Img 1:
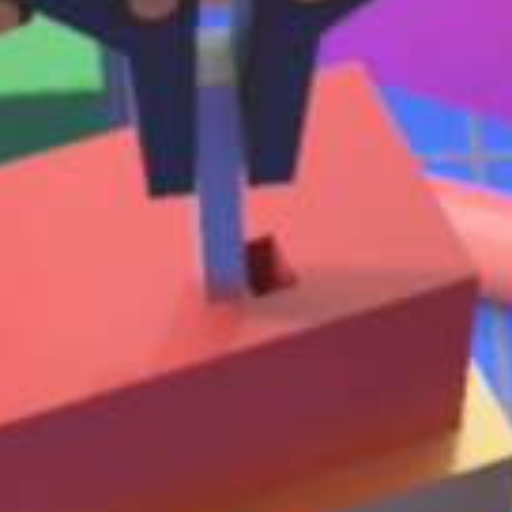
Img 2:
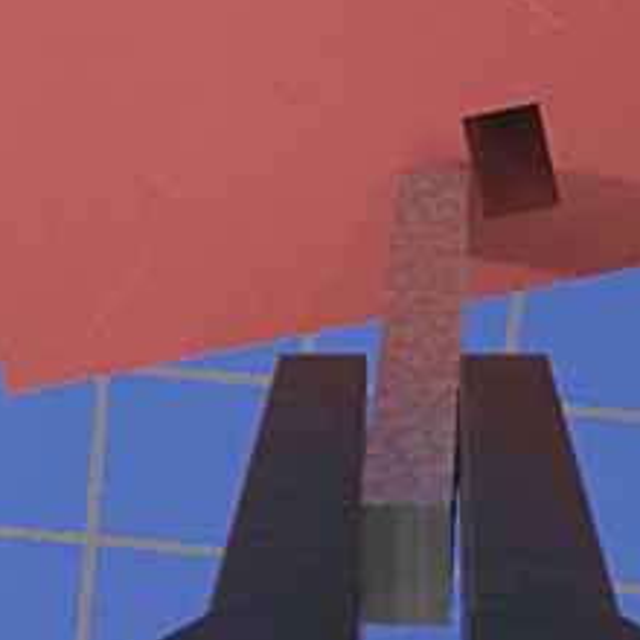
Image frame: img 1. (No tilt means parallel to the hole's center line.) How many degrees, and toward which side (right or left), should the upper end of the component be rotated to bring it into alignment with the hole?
3° to the right
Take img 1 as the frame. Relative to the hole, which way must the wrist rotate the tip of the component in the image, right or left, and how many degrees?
Left, 3 degrees
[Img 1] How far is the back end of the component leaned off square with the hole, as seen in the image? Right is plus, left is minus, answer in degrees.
-3°
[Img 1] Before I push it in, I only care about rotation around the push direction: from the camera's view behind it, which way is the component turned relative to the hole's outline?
Clockwise
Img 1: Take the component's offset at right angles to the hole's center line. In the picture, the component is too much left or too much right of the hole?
Too much left
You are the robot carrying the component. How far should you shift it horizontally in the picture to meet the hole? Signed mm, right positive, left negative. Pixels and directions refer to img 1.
+4.7 mm
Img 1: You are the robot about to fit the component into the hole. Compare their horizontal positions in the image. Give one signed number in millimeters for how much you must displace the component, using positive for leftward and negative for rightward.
-4.7 mm
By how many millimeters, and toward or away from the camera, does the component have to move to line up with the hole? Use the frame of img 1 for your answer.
3.7 mm away from the camera.
